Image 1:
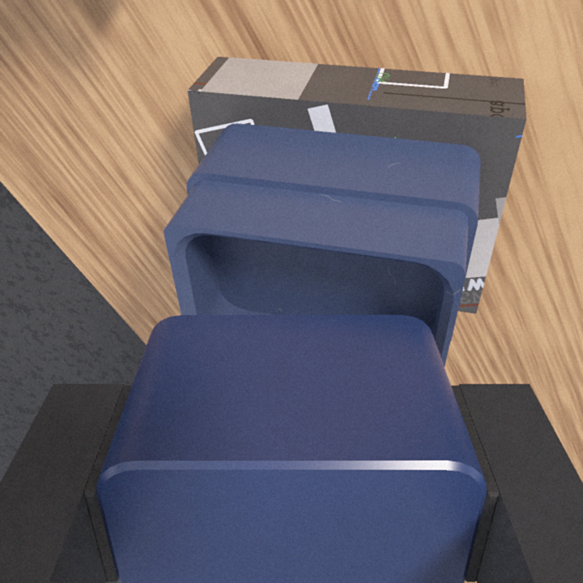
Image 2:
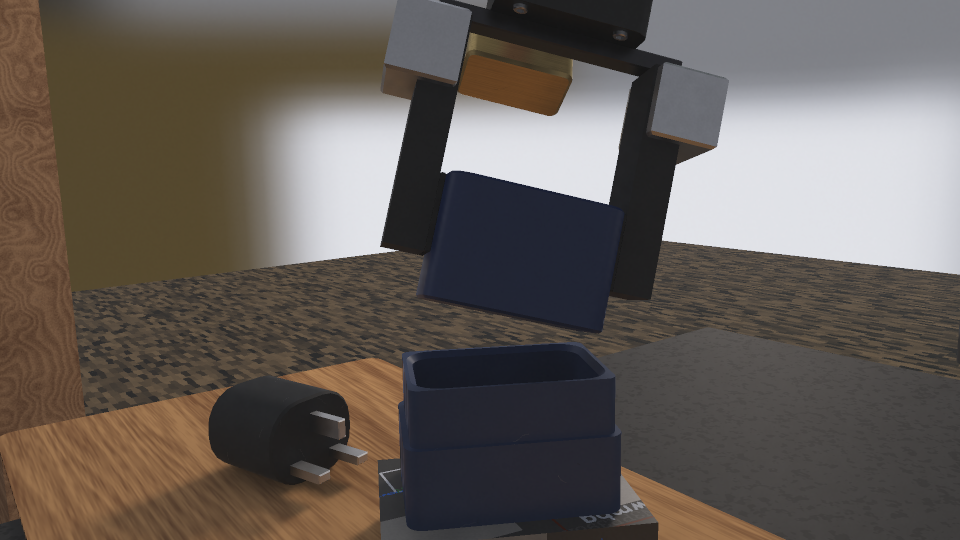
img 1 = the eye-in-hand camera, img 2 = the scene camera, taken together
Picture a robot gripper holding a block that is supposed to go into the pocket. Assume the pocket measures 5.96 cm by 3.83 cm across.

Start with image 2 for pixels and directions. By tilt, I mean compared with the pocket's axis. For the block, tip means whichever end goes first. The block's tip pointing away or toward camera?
toward
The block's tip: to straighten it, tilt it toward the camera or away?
Away, by 14°.
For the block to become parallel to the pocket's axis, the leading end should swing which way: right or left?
right
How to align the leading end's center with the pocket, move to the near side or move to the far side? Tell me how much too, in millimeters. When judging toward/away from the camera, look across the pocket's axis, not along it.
far side, 3.2 mm
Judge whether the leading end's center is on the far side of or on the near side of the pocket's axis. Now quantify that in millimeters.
near side, 3.2 mm
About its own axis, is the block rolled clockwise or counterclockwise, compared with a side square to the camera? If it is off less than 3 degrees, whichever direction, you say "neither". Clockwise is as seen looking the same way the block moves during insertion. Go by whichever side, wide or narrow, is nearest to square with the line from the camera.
counterclockwise
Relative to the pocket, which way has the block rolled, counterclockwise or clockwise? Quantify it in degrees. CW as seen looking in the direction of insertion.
0 degrees
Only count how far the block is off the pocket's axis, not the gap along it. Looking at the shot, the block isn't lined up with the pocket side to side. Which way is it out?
Right
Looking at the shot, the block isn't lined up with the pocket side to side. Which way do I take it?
Left
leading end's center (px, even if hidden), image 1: (291, 384)
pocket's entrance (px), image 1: (307, 317)
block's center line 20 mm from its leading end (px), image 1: (291, 453)
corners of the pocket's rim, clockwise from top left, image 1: (177, 236), (448, 274), (425, 391), (199, 350)
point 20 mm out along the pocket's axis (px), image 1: (285, 382)
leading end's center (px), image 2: (505, 315)
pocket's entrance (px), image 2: (502, 364)
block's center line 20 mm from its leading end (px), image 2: (517, 256)
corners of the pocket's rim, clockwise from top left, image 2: (410, 354), (573, 344), (605, 375), (418, 387)
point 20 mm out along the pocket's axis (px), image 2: (501, 306)
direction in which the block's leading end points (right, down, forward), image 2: [-0.20, 0.98, -0.07]
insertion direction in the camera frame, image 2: [0.02, 0.99, 0.17]
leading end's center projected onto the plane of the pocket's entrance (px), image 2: (506, 366)
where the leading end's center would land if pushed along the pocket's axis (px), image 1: (309, 327)
